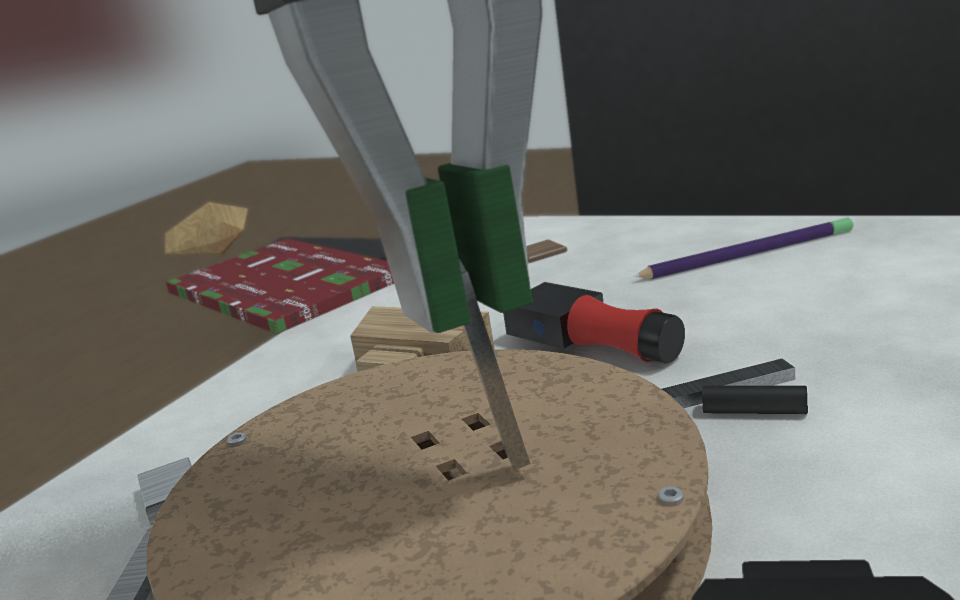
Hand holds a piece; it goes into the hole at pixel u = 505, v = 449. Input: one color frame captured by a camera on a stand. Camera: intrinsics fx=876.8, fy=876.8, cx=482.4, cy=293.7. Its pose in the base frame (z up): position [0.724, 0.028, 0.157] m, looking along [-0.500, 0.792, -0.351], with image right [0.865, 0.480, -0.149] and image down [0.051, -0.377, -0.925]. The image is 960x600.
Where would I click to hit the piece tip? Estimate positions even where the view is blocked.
(518, 459)

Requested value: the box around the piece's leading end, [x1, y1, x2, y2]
[506, 447, 530, 471]

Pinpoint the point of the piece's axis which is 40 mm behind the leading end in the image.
(479, 342)

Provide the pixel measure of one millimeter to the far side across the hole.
1.7

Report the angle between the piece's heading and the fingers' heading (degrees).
12 degrees

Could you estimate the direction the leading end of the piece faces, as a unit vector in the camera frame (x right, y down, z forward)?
[0.27, 0.85, 0.45]

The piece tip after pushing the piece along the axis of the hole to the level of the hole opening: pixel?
(520, 472)

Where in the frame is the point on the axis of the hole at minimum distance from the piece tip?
(502, 436)

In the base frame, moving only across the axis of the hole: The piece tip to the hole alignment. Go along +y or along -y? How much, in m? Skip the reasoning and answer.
+y, 0.0101 m

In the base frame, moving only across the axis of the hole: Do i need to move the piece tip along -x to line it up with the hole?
yes

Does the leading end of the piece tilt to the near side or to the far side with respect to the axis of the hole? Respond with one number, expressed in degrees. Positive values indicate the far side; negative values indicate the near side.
+7

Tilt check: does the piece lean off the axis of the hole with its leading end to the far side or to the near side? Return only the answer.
far side

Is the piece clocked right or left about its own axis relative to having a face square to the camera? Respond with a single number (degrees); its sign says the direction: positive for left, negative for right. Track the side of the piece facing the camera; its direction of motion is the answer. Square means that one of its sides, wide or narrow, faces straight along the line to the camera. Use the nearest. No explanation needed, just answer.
-4

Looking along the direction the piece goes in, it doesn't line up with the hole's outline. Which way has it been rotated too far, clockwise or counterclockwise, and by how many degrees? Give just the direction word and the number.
clockwise 13

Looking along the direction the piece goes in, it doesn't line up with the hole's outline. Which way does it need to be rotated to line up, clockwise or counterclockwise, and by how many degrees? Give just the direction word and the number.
counterclockwise 13

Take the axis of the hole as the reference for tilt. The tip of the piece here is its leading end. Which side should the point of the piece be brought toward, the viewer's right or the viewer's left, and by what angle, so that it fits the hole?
The viewer's left, 8°

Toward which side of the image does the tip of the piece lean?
Right

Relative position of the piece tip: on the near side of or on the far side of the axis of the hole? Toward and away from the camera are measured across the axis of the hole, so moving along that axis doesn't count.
near side

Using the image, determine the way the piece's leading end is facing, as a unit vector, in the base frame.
[0.05, 0.17, -0.98]

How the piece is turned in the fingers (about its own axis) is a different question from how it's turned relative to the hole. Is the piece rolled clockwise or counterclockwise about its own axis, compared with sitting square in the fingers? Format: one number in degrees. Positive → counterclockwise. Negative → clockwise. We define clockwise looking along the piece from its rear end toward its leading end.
-13

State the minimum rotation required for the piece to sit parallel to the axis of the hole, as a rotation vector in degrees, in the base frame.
[-10, 3, 0]
